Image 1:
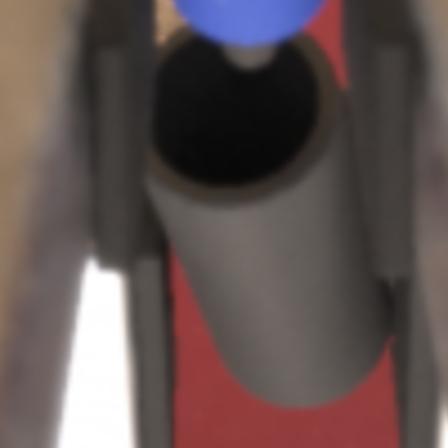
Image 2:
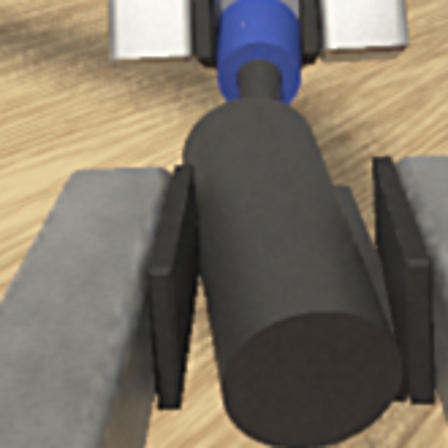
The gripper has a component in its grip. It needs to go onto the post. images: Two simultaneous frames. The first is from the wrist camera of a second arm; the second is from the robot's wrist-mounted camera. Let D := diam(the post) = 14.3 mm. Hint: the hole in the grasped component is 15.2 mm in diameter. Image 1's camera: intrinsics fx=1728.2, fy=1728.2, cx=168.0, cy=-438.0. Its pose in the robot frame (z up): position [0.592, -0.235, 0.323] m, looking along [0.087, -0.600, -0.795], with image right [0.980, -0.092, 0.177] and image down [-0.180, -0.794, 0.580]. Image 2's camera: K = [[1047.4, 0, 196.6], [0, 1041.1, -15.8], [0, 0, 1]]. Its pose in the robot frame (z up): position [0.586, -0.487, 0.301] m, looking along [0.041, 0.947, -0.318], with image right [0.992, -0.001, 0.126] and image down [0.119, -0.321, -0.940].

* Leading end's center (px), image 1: x=231, y=103
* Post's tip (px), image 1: x=249, y=42
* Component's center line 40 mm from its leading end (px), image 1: x=299, y=306
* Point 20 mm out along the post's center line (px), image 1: x=251, y=166
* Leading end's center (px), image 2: x=248, y=154
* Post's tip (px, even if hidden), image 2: x=259, y=114
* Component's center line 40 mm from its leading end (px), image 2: x=309, y=372
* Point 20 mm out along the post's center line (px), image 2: x=261, y=196
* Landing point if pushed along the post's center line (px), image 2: x=248, y=116
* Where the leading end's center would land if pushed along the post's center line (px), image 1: x=229, y=39

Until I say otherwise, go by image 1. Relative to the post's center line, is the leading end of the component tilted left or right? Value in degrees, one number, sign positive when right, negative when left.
-9

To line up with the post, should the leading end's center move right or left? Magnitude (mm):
Right, 1.6 mm

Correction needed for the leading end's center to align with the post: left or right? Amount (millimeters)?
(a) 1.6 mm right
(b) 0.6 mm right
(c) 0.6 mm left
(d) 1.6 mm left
a

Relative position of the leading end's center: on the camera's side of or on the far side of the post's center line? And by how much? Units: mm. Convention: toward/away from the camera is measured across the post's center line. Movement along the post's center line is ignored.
Far side, 0.3 mm

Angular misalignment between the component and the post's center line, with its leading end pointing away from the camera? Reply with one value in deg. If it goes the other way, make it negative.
0
